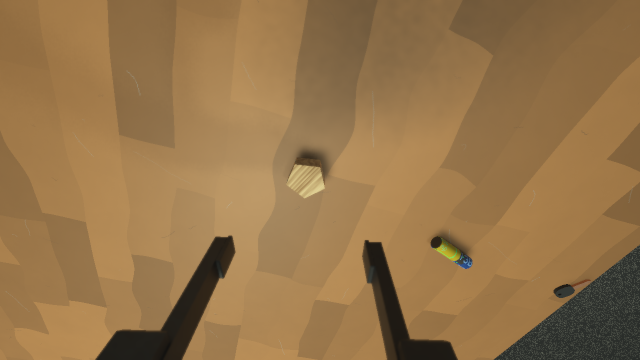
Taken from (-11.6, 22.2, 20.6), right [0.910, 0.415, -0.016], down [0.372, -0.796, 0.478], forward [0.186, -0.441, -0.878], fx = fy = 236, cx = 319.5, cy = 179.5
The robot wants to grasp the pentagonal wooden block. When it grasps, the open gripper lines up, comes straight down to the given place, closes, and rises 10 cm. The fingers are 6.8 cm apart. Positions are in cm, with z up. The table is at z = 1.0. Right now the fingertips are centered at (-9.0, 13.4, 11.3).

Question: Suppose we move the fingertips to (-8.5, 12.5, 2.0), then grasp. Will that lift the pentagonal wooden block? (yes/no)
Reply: yes

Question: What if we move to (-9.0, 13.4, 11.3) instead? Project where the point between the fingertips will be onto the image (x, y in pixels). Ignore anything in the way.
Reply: (298, 246)

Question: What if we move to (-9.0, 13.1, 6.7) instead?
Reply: (303, 201)

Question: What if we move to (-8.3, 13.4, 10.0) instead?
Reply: (312, 233)
